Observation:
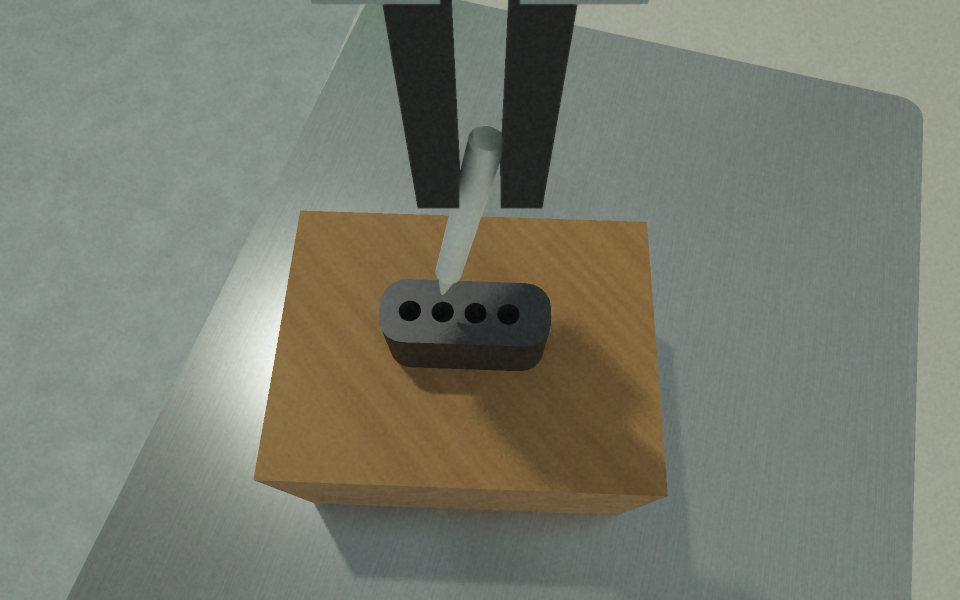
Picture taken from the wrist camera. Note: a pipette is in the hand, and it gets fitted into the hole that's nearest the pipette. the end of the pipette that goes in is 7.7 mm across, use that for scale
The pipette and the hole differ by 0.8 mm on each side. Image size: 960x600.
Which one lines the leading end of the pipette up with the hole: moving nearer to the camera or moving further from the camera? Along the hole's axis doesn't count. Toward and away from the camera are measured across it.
Nearer
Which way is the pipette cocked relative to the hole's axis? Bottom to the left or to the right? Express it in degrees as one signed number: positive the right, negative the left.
-9.7
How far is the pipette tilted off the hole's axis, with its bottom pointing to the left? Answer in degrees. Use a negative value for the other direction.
9.7
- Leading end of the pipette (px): (442, 293)
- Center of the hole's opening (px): (442, 312)
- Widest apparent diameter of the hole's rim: 22 px
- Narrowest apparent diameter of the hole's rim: 21 px
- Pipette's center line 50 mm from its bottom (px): (460, 231)
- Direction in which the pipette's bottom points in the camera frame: [-0.17, 0.39, 0.91]
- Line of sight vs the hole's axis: 22.2°
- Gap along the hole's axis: 17.5 mm
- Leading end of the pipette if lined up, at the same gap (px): (440, 295)
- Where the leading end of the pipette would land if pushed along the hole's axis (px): (444, 309)
